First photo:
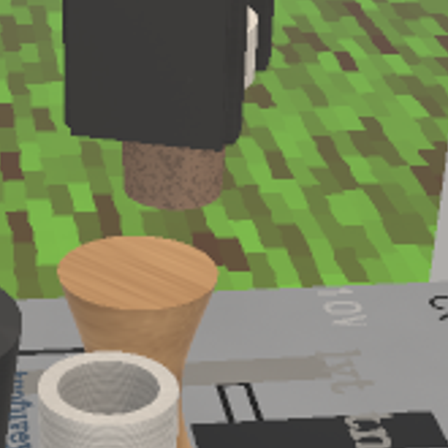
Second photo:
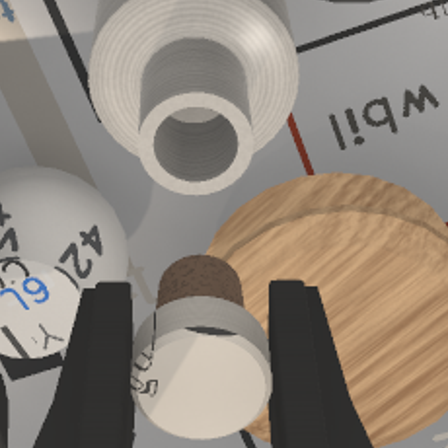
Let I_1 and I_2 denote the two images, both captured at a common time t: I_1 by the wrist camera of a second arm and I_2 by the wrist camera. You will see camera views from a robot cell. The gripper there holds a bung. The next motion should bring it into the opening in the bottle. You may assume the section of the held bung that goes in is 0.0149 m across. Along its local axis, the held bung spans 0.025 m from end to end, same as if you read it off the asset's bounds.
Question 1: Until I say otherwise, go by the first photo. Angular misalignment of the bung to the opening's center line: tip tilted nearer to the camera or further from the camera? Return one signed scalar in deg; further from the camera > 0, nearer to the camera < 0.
1
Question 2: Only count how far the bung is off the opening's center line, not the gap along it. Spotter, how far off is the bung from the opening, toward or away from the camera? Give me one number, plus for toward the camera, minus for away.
+2 mm
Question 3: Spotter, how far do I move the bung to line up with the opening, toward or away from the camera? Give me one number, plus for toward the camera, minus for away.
-2 mm
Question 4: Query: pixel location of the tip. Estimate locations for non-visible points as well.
(172, 188)
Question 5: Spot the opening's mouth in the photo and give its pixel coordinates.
(108, 387)
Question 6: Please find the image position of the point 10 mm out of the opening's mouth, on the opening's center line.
(108, 329)
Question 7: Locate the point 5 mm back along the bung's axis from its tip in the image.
(173, 155)
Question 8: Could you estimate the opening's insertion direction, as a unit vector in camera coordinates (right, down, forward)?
[-0.04, 0.83, 0.56]
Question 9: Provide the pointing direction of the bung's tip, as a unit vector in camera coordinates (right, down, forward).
[-0.04, 0.82, 0.57]
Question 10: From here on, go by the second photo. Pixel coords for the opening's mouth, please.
(195, 144)
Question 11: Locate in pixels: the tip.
(200, 289)
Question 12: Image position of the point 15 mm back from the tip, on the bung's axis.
(200, 345)
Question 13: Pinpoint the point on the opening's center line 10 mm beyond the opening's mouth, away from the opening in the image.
(196, 171)
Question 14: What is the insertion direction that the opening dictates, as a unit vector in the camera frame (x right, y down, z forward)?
[0.00, -0.45, 0.89]
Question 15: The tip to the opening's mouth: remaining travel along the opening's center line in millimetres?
34 mm
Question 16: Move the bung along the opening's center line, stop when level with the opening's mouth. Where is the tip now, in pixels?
(196, 187)
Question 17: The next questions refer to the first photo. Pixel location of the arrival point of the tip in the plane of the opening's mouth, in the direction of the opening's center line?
(166, 394)
